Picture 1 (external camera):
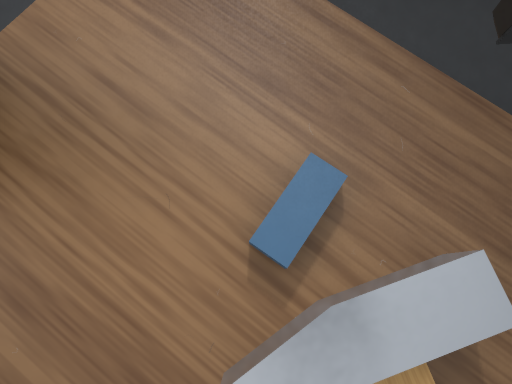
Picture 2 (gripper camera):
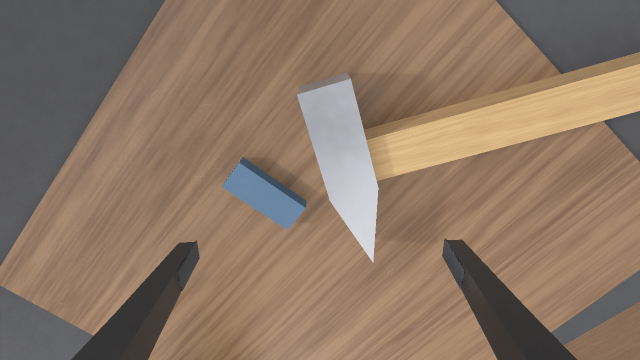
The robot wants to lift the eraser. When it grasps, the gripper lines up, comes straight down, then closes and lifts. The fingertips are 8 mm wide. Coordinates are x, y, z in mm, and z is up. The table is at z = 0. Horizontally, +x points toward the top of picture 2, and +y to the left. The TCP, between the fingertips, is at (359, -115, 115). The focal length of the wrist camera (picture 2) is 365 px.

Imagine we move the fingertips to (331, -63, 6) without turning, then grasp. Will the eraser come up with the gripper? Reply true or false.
true
